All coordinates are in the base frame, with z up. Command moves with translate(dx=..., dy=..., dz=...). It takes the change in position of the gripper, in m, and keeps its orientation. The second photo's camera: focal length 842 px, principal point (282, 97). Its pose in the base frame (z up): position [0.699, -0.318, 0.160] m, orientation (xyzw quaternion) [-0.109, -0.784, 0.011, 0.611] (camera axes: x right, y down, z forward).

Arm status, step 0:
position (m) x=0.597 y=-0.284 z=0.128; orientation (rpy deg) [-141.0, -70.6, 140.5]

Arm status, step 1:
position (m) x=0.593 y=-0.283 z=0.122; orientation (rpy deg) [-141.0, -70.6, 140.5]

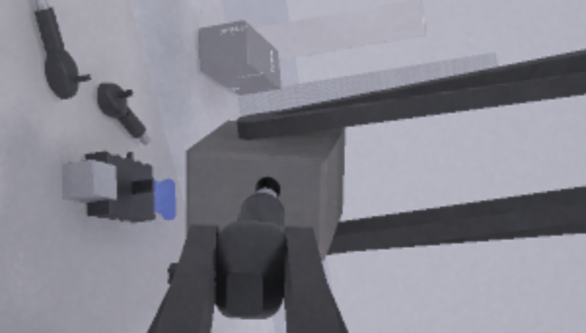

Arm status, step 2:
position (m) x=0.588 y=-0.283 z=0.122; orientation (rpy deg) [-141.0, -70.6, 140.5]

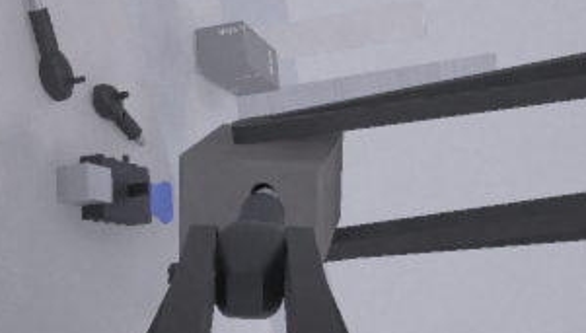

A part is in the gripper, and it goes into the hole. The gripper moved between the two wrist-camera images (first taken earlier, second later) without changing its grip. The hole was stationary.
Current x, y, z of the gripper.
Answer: x=0.588 y=-0.283 z=0.122

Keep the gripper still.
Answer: translate(dx=0.000, dy=0.000, dz=0.000)

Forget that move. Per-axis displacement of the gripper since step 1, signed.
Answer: x=-0.005 y=0.000 z=0.000
